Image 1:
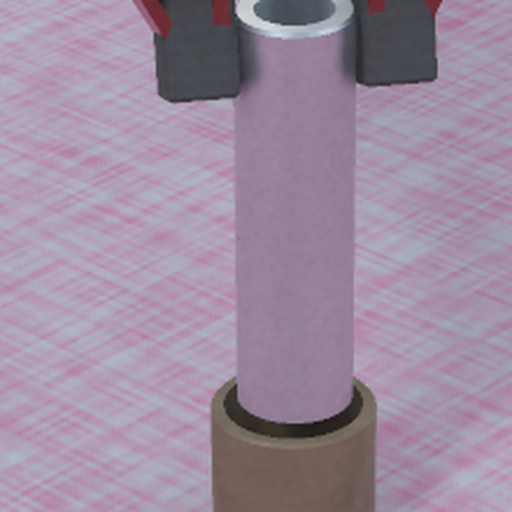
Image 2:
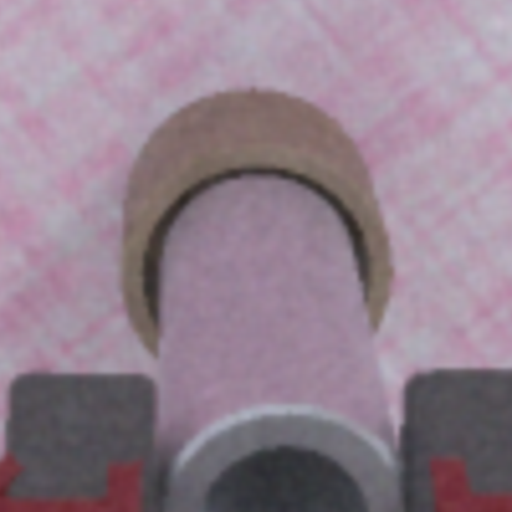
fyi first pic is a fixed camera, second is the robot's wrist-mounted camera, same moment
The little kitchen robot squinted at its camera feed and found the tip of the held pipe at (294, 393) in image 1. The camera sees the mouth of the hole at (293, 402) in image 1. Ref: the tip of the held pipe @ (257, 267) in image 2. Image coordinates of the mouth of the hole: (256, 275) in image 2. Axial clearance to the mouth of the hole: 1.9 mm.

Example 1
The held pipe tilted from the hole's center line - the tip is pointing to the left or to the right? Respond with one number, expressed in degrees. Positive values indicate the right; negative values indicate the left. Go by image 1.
0
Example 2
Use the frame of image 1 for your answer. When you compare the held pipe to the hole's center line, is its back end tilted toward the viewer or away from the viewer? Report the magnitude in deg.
0°
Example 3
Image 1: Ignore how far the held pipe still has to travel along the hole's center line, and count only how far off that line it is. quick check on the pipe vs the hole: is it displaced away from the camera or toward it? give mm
toward the camera, 1.2 mm
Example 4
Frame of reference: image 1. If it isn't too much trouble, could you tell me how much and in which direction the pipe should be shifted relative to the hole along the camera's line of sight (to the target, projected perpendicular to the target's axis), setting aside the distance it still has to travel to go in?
1.2 mm away from the camera
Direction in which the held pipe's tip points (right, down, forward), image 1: [0.03, 0.82, 0.58]
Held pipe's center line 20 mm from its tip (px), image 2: (267, 357)
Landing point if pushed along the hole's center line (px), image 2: (257, 259)
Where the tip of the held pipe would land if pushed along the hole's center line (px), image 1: (294, 407)
